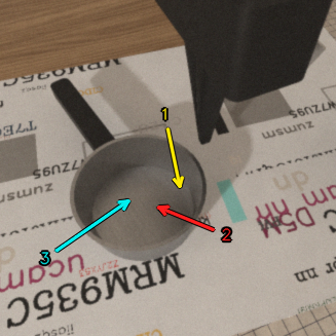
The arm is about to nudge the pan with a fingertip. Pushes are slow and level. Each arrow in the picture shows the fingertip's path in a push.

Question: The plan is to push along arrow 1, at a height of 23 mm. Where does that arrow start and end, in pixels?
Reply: From (167, 129) to (179, 186)

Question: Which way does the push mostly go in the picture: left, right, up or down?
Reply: down

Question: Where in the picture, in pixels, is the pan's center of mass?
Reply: (136, 193)

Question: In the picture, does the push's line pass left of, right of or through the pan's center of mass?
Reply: Right of it

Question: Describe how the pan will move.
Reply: It slides, and turns clockwise by about 35° (seen from above).
